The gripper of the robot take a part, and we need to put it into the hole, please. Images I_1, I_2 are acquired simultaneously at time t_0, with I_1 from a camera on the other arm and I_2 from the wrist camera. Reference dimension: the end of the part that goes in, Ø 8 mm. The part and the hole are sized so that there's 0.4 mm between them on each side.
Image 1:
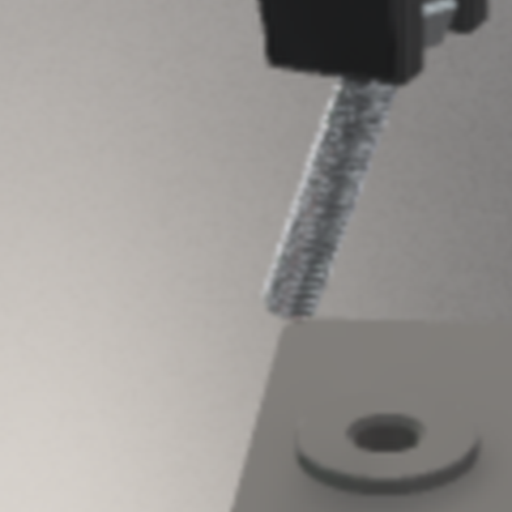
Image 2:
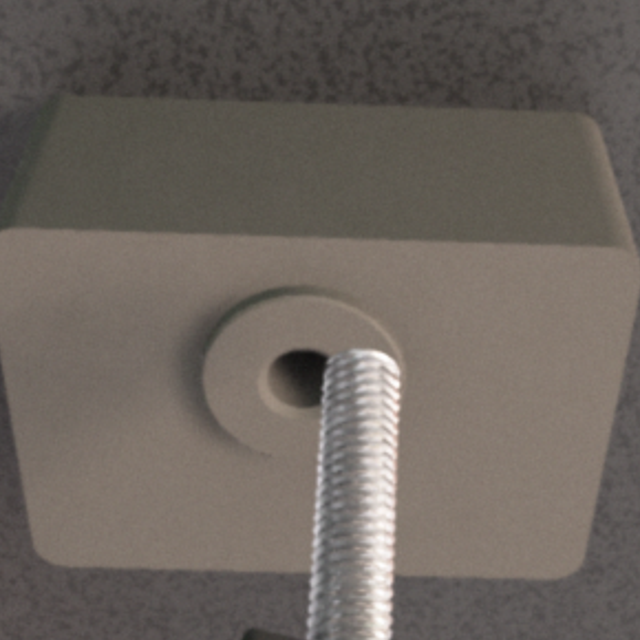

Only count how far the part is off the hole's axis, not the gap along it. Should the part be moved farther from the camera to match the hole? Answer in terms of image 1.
No

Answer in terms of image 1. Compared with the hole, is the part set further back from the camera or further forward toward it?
Further back

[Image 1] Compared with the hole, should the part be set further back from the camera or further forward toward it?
Further forward

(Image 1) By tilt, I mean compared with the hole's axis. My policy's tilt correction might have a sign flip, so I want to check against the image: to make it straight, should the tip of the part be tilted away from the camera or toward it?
The tip should be tilted toward the camera.

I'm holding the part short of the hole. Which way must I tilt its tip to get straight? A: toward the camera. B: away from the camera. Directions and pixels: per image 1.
A

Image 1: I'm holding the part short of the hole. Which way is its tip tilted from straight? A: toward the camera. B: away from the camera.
B

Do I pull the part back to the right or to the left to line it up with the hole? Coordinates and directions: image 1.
right

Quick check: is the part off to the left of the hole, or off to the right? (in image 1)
It's off to the left.

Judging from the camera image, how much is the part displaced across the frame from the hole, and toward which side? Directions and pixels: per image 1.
12.8 mm toward the left

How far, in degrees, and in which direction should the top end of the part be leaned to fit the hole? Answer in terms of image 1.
18.9° to the left

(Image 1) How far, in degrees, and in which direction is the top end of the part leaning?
18.9° to the right
